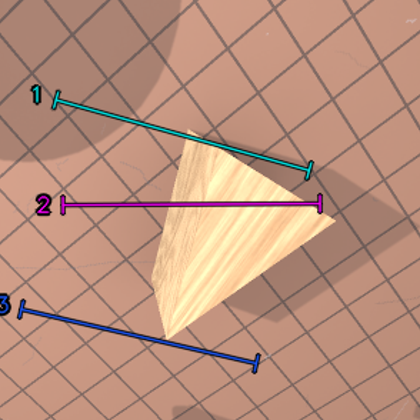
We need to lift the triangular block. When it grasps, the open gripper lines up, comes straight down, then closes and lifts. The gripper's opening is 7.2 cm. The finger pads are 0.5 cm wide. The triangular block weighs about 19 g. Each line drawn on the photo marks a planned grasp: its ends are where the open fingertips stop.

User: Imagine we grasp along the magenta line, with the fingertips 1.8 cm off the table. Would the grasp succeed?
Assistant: Yes.
